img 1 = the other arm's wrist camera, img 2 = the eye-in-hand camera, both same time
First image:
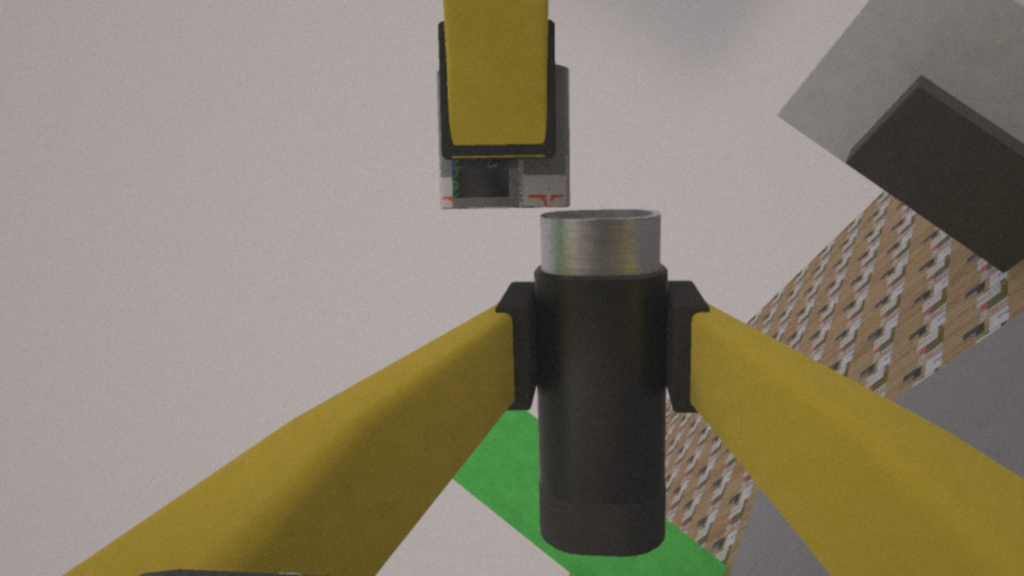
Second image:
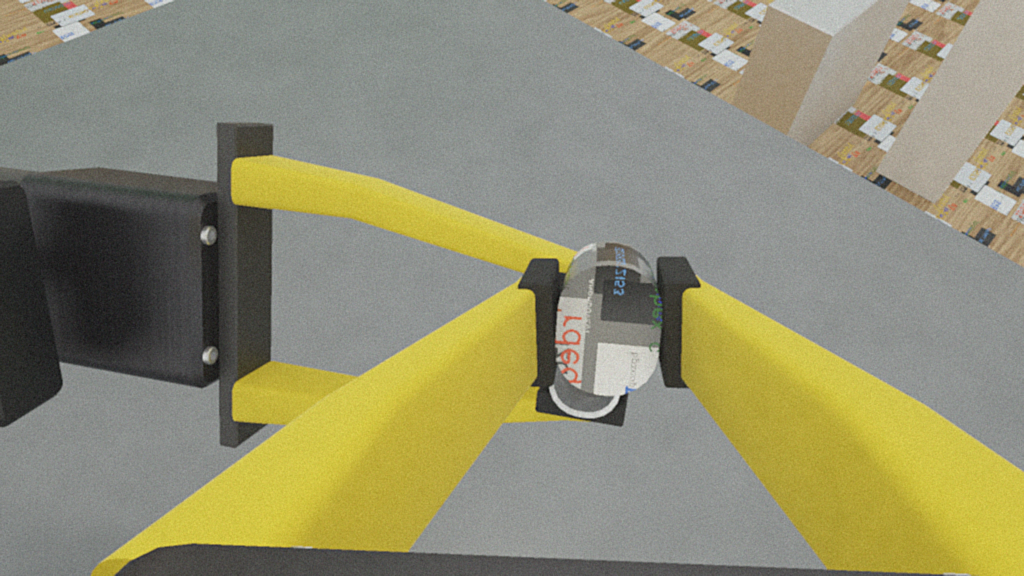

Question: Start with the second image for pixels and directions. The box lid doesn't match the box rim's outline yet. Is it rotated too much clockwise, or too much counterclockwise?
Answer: It's rotated too much counterclockwise.

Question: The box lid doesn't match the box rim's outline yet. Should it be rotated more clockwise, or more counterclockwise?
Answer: It should be rotated more clockwise.

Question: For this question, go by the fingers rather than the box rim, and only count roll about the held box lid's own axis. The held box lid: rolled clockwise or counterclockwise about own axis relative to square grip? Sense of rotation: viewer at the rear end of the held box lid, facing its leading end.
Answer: clockwise

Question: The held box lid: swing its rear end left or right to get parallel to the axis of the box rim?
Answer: left

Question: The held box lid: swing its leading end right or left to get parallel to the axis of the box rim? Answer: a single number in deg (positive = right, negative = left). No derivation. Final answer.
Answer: +6

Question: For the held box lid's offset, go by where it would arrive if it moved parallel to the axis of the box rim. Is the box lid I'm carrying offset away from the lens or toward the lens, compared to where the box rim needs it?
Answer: It's offset toward the lens.
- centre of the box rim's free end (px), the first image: [599, 213]
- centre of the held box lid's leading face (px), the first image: [505, 208]
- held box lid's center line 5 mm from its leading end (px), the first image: [504, 182]
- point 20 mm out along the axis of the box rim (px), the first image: [599, 105]
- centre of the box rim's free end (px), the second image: [586, 371]
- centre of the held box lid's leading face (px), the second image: [607, 297]
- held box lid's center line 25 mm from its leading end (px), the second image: [608, 330]
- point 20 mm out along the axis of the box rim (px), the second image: [573, 403]
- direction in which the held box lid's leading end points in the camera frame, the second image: [0.13, -0.23, 0.96]
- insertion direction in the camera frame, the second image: [0.23, -0.22, 0.95]
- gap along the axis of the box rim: 1.1 mm
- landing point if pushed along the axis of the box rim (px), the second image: [608, 296]
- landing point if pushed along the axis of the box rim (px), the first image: [505, 214]
